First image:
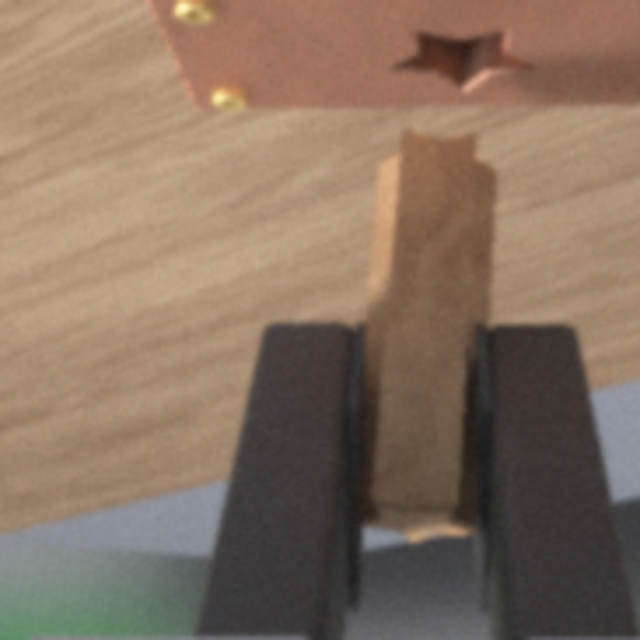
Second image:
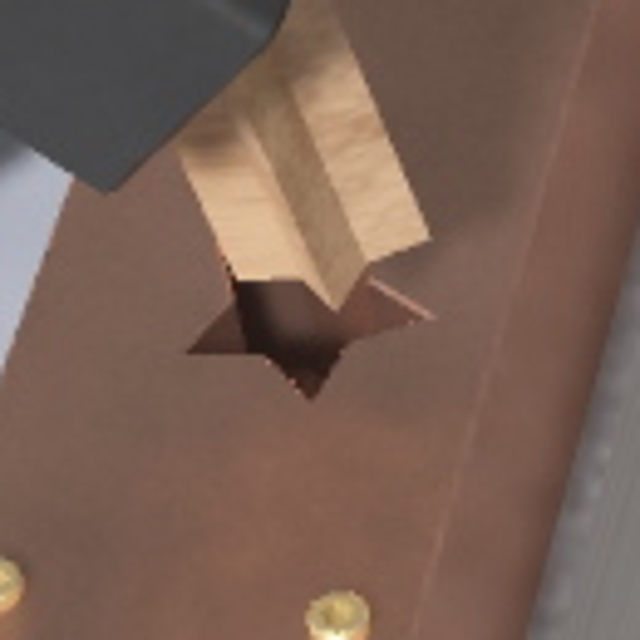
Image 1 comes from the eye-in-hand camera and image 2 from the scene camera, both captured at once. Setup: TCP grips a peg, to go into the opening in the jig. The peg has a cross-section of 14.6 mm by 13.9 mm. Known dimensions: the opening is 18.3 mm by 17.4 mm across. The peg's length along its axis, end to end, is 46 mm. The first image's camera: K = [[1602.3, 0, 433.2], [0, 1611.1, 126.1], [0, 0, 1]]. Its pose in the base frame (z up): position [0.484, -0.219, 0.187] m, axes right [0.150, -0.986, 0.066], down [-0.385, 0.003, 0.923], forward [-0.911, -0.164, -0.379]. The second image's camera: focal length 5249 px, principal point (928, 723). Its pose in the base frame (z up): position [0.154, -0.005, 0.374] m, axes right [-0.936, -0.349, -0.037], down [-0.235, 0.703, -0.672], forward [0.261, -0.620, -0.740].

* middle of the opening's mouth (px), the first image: (461, 59)
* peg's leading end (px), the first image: (439, 153)
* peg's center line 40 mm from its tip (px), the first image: (418, 469)
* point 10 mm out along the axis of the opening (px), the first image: (462, 135)
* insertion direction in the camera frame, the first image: [0.01, -0.93, 0.38]
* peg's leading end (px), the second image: (335, 241)
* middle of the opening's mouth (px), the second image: (302, 303)
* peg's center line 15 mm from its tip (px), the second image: (273, 102)
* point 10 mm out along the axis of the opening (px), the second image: (282, 211)
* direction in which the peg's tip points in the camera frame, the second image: [0.20, 0.59, 0.78]
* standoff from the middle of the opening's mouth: 10.5 mm
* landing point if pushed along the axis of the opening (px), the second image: (354, 338)
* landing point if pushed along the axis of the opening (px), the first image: (439, 75)

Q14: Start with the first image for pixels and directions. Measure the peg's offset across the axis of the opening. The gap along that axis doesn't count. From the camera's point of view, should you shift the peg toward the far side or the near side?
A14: The near side

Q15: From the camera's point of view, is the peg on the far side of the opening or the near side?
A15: The far side

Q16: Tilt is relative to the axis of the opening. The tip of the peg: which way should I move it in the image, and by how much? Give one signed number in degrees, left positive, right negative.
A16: 3°

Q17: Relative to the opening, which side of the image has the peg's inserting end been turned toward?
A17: Right

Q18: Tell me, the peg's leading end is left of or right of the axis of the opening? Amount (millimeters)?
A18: left, 2.8 mm

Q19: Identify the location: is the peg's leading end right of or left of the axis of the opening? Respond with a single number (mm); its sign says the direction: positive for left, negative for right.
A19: 2.8

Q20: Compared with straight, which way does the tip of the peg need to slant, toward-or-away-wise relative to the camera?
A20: Toward the camera

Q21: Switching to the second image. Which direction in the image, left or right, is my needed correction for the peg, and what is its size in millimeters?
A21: Left, 3.3 mm
